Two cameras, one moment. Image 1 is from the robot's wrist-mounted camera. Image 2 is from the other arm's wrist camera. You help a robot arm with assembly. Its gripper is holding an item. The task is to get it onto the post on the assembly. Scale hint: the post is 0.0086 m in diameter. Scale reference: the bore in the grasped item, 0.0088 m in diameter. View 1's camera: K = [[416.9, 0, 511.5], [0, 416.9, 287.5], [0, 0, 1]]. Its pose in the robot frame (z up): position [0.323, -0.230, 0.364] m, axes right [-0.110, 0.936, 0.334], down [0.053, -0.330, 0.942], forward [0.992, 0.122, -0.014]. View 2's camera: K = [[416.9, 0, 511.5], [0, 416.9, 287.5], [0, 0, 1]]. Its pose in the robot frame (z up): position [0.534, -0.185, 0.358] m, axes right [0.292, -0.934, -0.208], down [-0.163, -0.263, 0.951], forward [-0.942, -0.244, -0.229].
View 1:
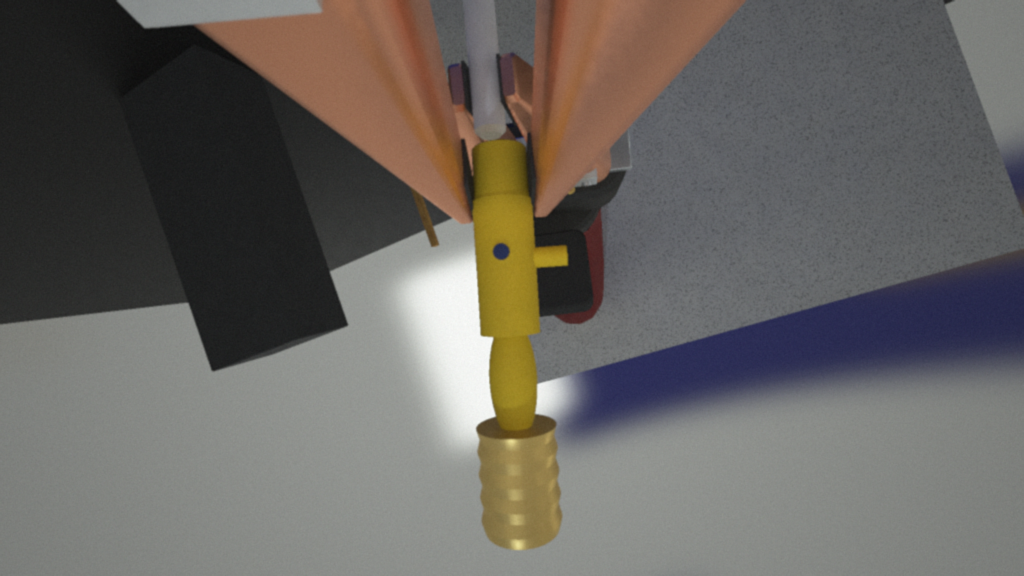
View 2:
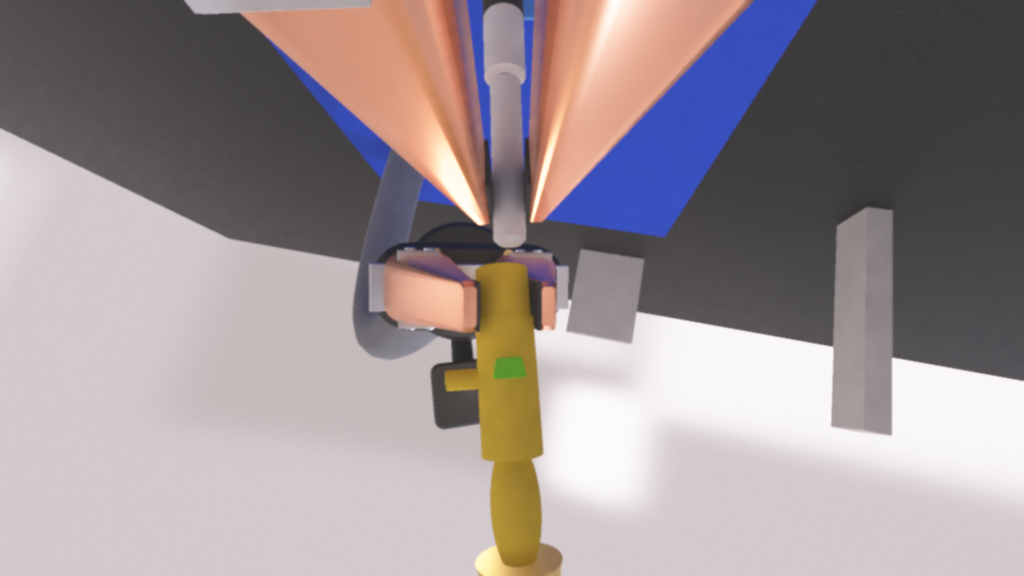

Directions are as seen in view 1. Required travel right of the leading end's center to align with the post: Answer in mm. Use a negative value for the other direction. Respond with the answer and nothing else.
-1.7

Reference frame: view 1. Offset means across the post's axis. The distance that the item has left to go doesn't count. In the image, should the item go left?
Yes

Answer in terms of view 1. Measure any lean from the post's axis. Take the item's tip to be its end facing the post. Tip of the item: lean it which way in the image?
Left

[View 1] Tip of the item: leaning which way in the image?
Right

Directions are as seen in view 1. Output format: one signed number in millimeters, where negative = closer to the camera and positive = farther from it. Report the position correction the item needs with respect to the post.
4.5

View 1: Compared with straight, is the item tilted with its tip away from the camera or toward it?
It's tilted with its tip toward the camera.

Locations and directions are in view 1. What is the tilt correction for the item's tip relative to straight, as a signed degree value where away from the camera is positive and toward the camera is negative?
+2°
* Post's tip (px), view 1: (490, 135)
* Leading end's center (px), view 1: (498, 148)
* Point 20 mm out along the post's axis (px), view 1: (497, 209)
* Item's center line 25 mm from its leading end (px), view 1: (504, 245)
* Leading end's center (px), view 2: (501, 268)
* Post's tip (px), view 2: (510, 244)
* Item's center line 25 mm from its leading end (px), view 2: (507, 362)
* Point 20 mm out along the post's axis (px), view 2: (512, 320)
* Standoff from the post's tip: 5.4 mm
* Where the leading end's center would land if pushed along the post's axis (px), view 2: (500, 249)
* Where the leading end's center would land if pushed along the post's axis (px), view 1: (496, 128)

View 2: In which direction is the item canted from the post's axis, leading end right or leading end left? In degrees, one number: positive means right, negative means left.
-2

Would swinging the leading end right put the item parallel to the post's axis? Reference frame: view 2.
Yes
